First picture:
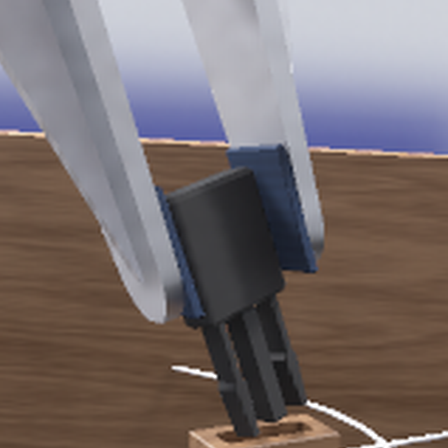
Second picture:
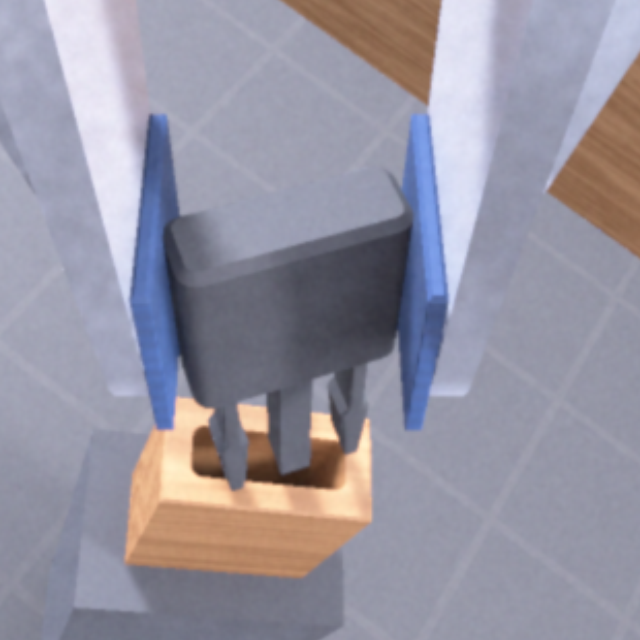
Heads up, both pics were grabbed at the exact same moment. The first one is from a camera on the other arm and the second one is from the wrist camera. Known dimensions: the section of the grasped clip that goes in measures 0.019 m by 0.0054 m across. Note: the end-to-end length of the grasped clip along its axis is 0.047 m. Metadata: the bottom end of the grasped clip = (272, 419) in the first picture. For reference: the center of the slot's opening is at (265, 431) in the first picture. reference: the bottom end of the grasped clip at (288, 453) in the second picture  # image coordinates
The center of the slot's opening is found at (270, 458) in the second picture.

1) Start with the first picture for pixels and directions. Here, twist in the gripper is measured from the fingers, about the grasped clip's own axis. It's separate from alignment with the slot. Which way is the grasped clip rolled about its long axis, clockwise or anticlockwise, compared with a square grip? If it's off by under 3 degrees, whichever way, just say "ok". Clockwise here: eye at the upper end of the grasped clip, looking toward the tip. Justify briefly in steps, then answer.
Across its tip, its midline runs from (245, 437) to (299, 402)
Square in the fingers, that would run from (237, 435) to (307, 403)
So it's rolled about 19° anticlockwise
Final answer: Anticlockwise

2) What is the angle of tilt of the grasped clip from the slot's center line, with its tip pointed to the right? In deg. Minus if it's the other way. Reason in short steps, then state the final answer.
Tip at (272, 419)
30 mm back along its center line: (228, 275)
If it were straight, that would be at (273, 270)
The difference has a component of 45.7 px to the left
At about 5.22 px/mm, that's 45.7 / 5.22 = 8.8 mm
Its upper end leans asin(8.8 / 30) = 17° that way, so its tip points to the right
Final answer: +17

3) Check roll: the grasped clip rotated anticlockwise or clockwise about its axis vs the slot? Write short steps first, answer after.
Across its tip, its midline runs from (245, 437) to (299, 402)
Matched to the slot, that would run from (237, 435) to (307, 403)
So it's rolled about 19° anticlockwise
Final answer: Anticlockwise

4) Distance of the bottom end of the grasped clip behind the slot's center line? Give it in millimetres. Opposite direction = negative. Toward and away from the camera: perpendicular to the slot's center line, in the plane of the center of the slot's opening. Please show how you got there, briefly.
The first picture: tip at (272, 419), slot at (265, 431)
The second picture: tip at (288, 453), slot at (270, 458)
Let g be the gap along the axis, d the offset away from the first picture's camera, and s the offset to the right in the first picture
s ≈ 1.6 mm
In the first picture it looks 2.6 mm out along the axis: 0.94 g + 0.33 d = 2.6
In the second picture it looks 1.9 mm out along the axis: 0.39 g + 0.91 d + 0.1 s = 1.9
Solving: g = 2.5 mm, d = 0.9 mm
Final answer: +0.9

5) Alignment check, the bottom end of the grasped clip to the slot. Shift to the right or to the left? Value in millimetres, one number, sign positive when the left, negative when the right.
+1.6
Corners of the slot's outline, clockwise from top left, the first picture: (212, 433), (300, 420), (316, 429), (227, 444)
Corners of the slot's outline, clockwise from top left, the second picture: (193, 424), (345, 440), (346, 491), (189, 476)
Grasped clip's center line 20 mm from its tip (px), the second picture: (288, 372)
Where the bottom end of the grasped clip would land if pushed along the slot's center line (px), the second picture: (283, 459)
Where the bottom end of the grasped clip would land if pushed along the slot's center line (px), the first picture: (272, 430)
